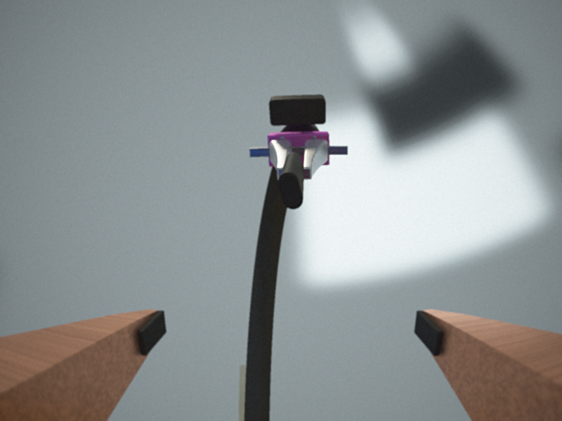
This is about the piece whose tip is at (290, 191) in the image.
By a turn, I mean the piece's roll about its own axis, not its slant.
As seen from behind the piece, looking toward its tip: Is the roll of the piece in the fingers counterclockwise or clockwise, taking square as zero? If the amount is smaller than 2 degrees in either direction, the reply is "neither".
Clockwise

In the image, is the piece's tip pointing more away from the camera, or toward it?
Toward

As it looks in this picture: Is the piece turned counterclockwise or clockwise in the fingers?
Counterclockwise

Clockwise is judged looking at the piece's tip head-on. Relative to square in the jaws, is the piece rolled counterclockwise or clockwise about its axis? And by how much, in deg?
Counterclockwise, 12.6 degrees
